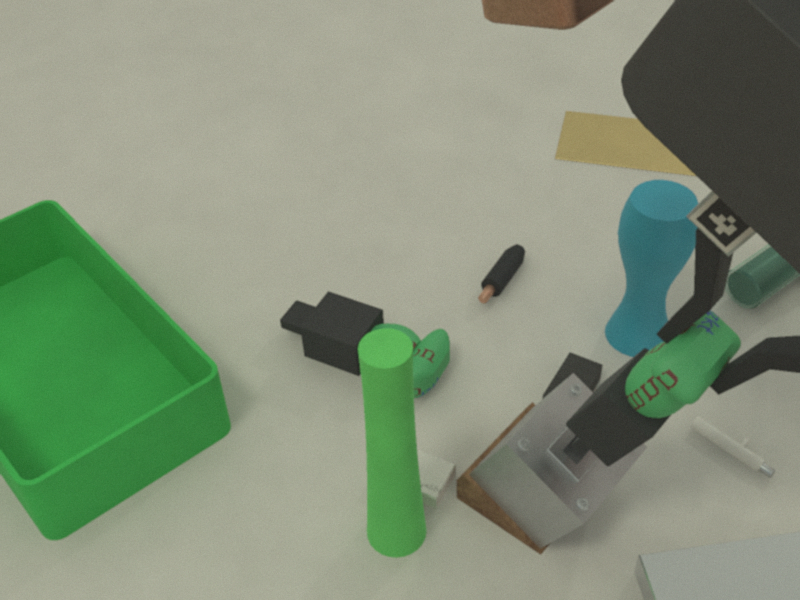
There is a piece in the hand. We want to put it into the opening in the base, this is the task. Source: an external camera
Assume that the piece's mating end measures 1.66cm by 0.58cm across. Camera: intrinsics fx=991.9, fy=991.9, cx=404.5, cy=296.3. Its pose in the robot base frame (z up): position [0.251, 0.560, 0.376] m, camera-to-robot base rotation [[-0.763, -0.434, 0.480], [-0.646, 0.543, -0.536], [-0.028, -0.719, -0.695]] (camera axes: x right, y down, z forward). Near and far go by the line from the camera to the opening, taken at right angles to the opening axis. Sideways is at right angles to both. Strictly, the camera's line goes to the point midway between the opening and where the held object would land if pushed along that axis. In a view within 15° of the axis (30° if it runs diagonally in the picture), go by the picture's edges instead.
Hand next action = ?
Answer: It's lined up and straight, so push it straight in.

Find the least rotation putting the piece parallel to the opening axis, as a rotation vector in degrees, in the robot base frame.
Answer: [0, -1, 0]

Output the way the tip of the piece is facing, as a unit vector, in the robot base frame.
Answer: [0.43, 0.00, -0.90]

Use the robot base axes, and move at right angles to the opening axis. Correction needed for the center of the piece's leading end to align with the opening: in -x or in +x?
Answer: -x

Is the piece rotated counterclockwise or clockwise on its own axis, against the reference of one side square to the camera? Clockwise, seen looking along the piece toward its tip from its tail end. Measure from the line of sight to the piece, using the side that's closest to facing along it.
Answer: Counterclockwise
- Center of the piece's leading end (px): (586, 437)
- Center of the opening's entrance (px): (582, 443)
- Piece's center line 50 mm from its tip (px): (649, 390)
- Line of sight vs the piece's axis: 35°
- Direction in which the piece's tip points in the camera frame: [-0.30, 0.46, 0.83]

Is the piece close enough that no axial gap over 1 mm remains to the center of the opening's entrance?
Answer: No
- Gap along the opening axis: 4.7 mm
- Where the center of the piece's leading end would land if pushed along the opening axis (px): (581, 441)
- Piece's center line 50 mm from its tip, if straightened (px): (650, 391)
